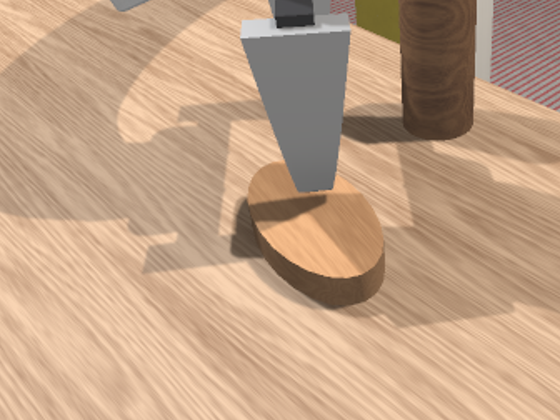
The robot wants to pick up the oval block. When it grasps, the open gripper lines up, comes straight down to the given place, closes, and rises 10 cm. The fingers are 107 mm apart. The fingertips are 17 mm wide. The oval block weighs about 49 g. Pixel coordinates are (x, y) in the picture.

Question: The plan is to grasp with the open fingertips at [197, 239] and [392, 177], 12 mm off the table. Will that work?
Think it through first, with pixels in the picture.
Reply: Way in: clear.
The fingers overlap it by 6 mm from their tips.
Width at the pads: 54 mm
Once gripped, the pads press on it head-on.
Weight: about 49 g
Center of mass: [314, 226], 15 mm horizontally from the middle of where it's gripped
The pads can hold that.
Answer: Yes
